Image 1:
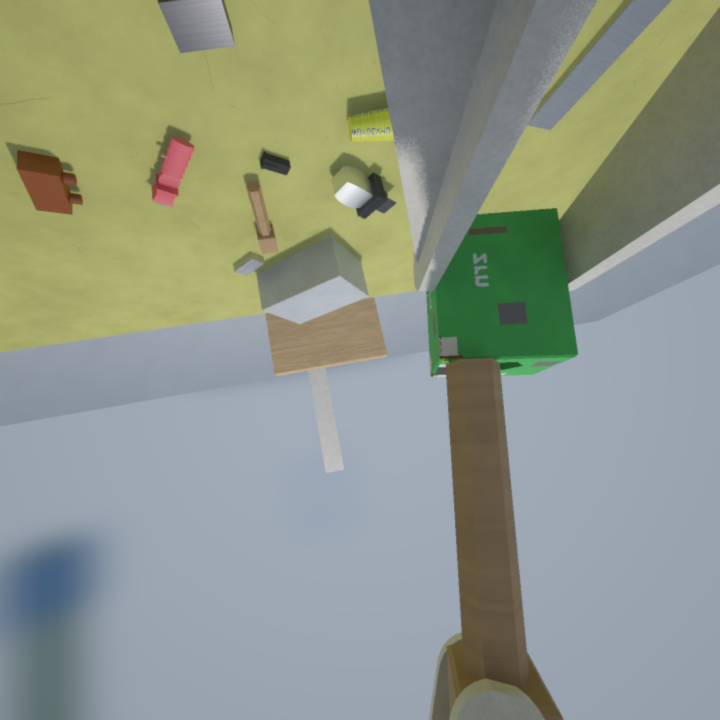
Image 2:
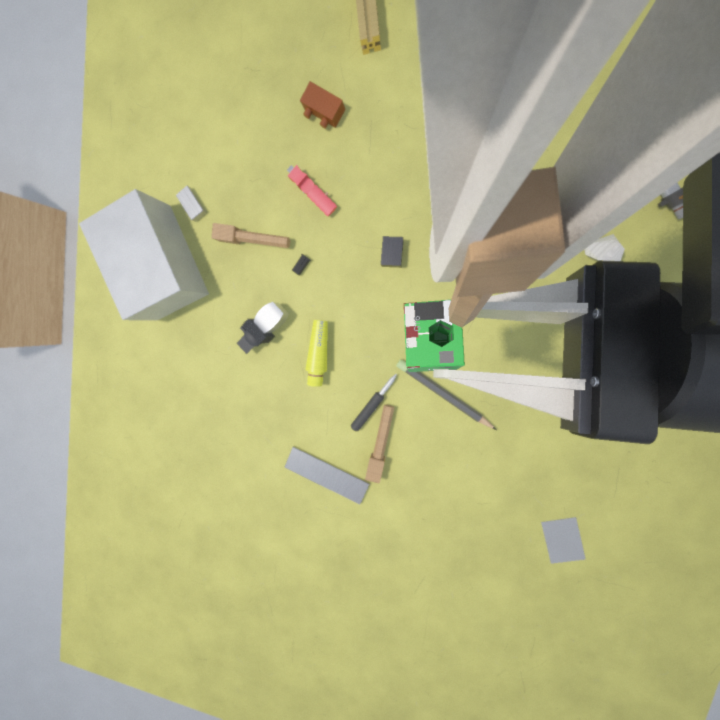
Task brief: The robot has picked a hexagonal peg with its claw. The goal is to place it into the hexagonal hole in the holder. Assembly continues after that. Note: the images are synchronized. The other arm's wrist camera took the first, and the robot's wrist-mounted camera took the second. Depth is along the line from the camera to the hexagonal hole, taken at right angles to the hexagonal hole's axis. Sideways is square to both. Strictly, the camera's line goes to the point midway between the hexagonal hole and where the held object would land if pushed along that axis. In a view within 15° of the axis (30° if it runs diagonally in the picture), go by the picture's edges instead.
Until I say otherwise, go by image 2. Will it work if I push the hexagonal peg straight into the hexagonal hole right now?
No. Move the hexagonal peg 9.2 mm to the left and 8.8 mm toward the bottom of the picture. Then slide it straight in.
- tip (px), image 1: (472,363)
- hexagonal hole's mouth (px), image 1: (497,366)
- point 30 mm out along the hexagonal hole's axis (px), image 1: (508,483)
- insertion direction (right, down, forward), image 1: [-0.01, -0.98, 0.21]
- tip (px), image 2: (460,314)
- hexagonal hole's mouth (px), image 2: (441,333)
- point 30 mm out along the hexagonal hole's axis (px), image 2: (445,320)
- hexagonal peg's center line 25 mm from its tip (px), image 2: (467,300)
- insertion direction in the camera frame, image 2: [0.18, 0.09, 0.98]
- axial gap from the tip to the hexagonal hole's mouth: 0.7 mm
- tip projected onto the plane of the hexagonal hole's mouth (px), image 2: (460,314)
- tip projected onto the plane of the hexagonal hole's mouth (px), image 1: (472,360)

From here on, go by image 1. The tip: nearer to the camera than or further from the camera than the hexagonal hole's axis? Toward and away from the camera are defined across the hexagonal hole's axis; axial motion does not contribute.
nearer

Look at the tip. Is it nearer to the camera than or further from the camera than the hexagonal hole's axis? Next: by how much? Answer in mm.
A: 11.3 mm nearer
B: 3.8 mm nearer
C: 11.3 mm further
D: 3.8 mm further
A
